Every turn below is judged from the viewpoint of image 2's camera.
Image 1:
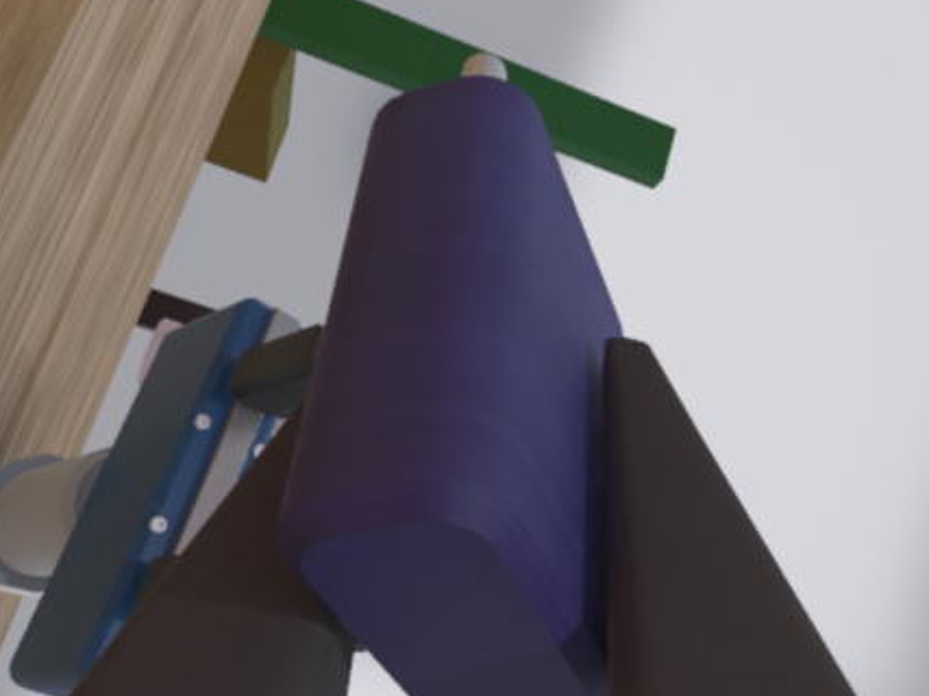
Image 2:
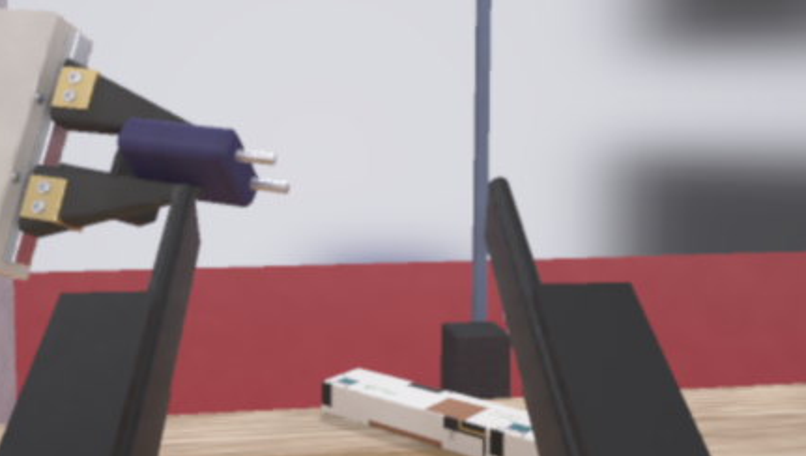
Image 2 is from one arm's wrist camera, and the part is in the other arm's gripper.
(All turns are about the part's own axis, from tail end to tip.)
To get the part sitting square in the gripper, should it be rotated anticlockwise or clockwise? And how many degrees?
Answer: anticlockwise, 18°
